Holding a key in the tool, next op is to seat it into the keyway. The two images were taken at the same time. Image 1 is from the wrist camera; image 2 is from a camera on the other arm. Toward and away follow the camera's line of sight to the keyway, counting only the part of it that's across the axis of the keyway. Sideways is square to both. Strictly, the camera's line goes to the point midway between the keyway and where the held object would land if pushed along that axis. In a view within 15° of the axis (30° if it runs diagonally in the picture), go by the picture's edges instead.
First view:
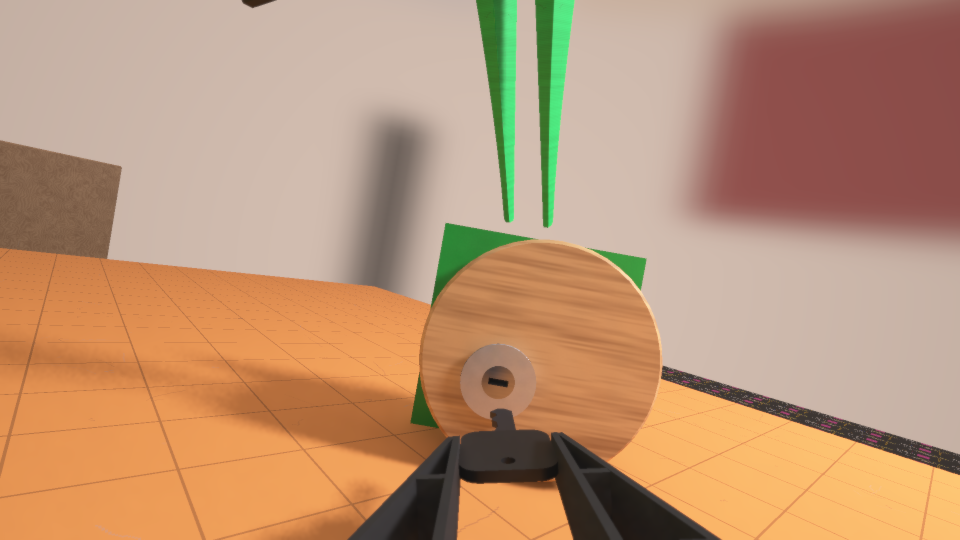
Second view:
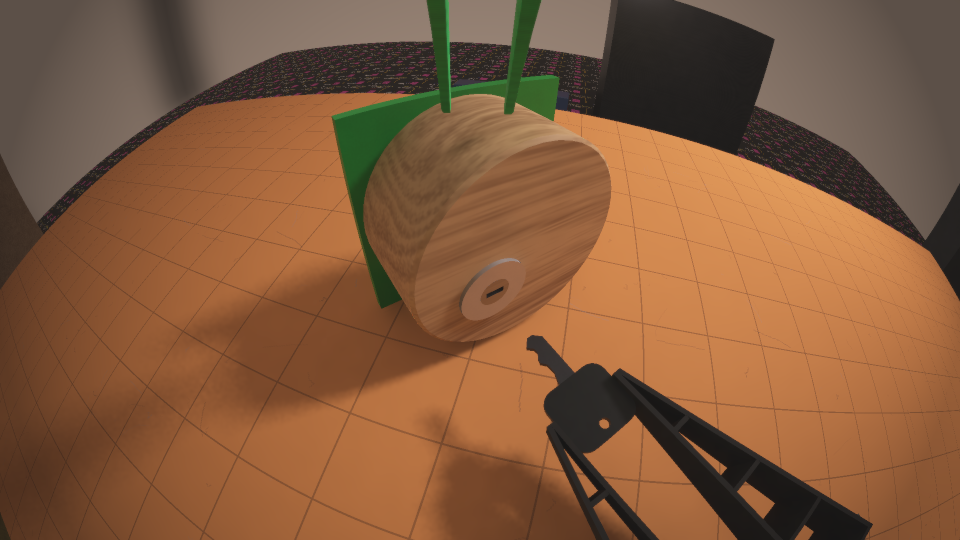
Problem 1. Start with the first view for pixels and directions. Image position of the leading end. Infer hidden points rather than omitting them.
[500, 411]
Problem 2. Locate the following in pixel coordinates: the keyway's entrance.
[498, 382]
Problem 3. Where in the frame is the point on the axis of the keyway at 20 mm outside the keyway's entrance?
[500, 397]
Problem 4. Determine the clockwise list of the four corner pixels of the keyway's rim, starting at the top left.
[488, 377], [508, 381], [507, 387], [487, 384]
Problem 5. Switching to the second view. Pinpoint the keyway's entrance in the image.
[494, 292]
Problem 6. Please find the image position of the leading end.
[529, 337]
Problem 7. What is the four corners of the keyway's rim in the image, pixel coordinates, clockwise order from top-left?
[486, 294], [503, 285], [503, 290], [486, 298]
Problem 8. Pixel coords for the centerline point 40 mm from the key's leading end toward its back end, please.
[597, 416]
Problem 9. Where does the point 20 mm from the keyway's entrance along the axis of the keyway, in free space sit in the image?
[524, 326]
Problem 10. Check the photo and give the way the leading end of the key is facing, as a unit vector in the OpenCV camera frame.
[-0.54, -0.62, 0.57]
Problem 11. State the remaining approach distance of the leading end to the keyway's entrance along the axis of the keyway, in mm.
23.4 mm
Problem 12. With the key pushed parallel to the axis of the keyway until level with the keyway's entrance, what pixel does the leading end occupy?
[495, 298]
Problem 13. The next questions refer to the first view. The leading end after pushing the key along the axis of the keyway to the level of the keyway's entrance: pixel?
[497, 392]
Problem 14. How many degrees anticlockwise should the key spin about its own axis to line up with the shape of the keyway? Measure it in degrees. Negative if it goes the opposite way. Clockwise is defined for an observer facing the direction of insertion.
-12
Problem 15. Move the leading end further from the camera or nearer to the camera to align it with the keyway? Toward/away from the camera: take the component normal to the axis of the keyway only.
nearer
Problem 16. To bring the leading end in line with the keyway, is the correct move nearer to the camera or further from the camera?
nearer
